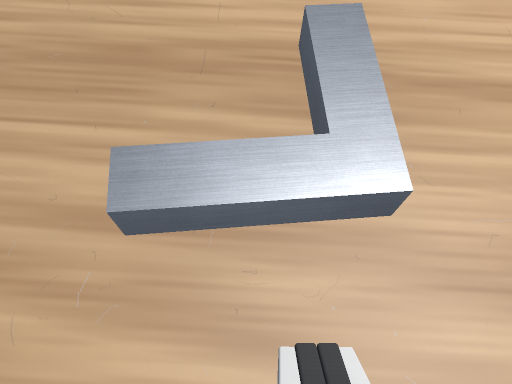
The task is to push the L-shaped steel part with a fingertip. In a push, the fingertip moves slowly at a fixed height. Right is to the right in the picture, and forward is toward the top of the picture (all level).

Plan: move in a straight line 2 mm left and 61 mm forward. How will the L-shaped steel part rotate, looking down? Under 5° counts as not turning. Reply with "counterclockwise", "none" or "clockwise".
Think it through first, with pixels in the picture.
The push goes from (314, 368) to (298, 167).
In the picture, it goes mostly up.
The center of mass is at (293, 140). Projected to the push's height, it's at (294, 132).
The push's line passes through the center of mass.
Pushing up, through the center of mass, slides it with almost no turn.
Answer: none
